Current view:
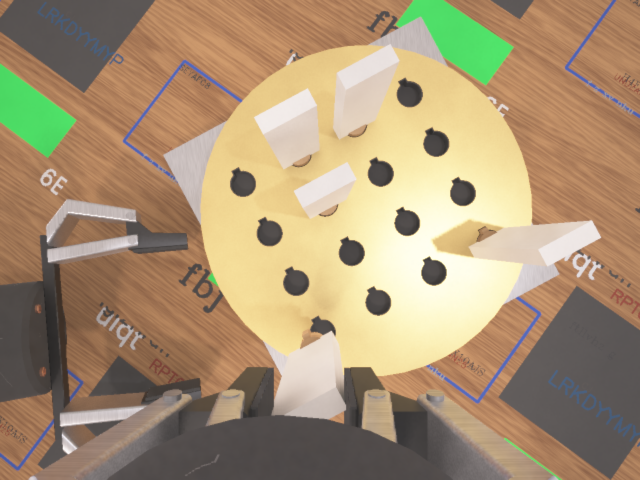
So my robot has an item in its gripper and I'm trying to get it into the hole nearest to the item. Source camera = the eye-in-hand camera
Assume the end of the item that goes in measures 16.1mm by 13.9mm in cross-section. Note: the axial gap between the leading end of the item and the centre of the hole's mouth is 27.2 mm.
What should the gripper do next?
Shift the item 4 mm to the right. Then guide it straight in.
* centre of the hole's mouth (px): [322, 332]
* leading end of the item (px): [314, 345]
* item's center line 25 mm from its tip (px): [312, 360]
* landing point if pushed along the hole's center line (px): [315, 332]
